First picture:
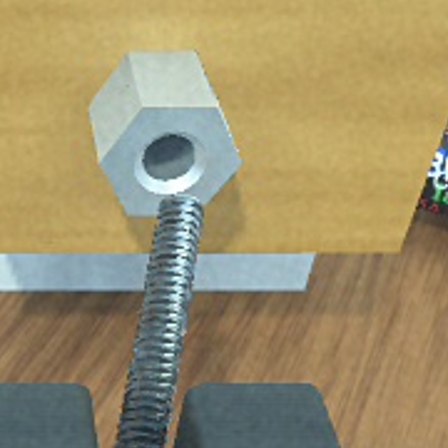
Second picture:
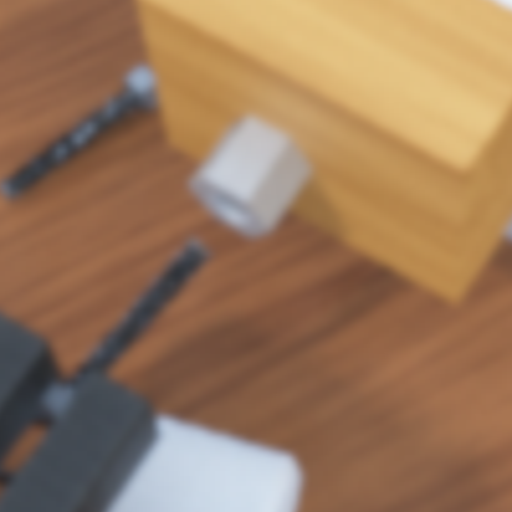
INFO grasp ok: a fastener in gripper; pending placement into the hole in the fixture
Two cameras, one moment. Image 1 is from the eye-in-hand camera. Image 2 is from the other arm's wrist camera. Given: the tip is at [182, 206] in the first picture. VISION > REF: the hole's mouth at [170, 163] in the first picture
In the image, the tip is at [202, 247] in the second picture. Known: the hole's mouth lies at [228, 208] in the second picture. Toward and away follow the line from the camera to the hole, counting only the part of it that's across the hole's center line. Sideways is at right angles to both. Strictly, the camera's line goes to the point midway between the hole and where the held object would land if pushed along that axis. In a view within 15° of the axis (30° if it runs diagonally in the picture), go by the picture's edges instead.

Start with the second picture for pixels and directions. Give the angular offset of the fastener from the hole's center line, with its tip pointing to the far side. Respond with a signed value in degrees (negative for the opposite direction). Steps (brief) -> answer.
If it were straight, the fastener would be seen about 72° from end-on
It's seen about 97° from end-on
Its rear end leans 97 - 72 = 25° to the far side, so its tip points to the near side
Answer: -25

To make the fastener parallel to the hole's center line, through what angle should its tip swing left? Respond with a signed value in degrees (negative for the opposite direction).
+6
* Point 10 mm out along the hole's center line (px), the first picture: [184, 212]
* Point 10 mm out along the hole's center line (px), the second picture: [195, 254]
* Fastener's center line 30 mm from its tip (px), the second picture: [85, 379]
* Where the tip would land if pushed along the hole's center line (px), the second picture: [229, 209]
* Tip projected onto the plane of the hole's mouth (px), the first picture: [170, 165]
